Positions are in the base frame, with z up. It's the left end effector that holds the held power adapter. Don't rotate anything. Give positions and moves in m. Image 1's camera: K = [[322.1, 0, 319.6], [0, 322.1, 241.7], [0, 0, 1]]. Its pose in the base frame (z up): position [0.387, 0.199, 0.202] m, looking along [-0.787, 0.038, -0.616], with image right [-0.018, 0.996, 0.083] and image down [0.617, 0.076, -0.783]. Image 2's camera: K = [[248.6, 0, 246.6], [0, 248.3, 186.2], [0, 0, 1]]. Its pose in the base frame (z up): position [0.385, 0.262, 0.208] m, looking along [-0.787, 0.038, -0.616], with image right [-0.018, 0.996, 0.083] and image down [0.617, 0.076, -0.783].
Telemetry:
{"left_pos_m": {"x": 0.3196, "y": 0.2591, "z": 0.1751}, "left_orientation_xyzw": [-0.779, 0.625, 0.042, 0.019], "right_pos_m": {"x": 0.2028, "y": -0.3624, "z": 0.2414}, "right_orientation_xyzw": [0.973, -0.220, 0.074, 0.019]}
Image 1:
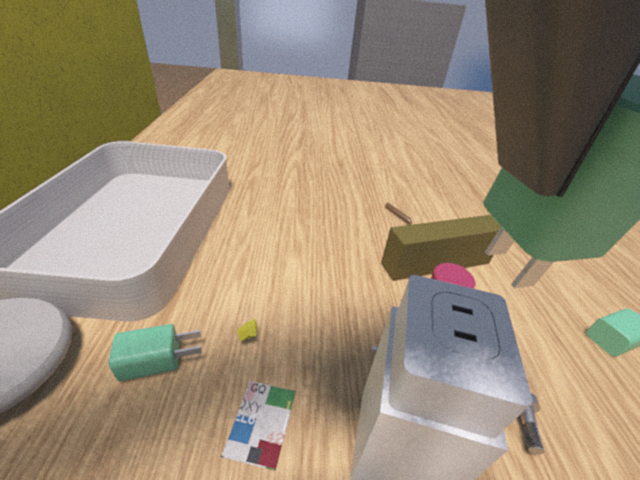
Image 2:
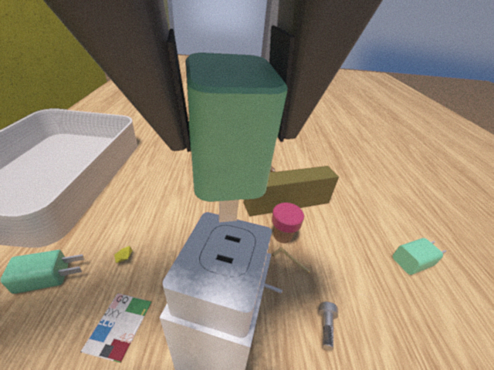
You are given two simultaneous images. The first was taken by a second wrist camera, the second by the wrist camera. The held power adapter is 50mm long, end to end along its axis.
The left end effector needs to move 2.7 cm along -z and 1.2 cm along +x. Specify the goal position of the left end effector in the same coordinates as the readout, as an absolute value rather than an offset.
{"x": 0.3316, "y": 0.2591, "z": 0.1481}
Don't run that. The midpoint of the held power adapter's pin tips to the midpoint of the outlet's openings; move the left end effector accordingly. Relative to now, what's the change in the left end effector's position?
{"x": -0.0075, "y": 0.0021, "z": -0.0342}
